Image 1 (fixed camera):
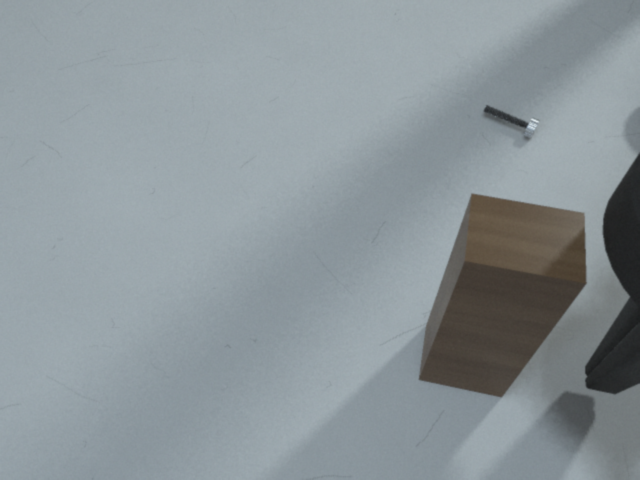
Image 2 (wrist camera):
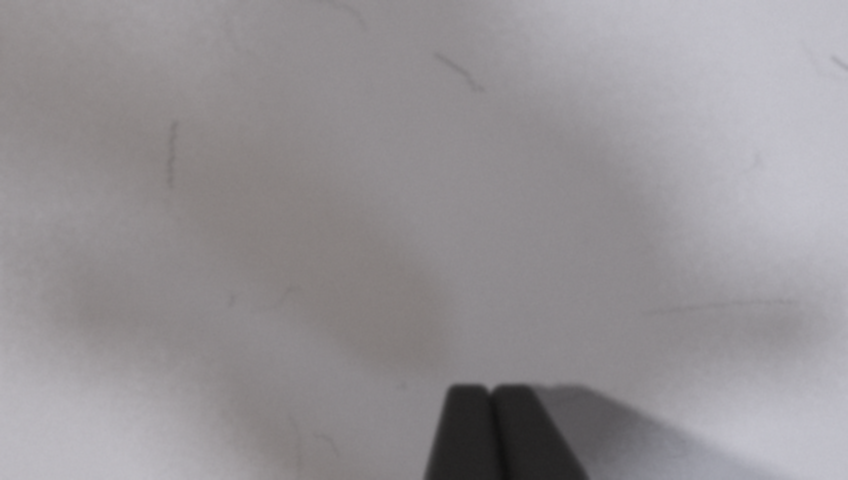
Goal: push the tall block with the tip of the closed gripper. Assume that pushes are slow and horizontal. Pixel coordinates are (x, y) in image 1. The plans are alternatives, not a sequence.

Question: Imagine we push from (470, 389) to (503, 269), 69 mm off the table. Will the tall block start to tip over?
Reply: Yes

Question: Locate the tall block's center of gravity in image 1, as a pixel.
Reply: (488, 309)

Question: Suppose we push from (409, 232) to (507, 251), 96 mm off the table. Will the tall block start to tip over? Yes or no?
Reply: Yes
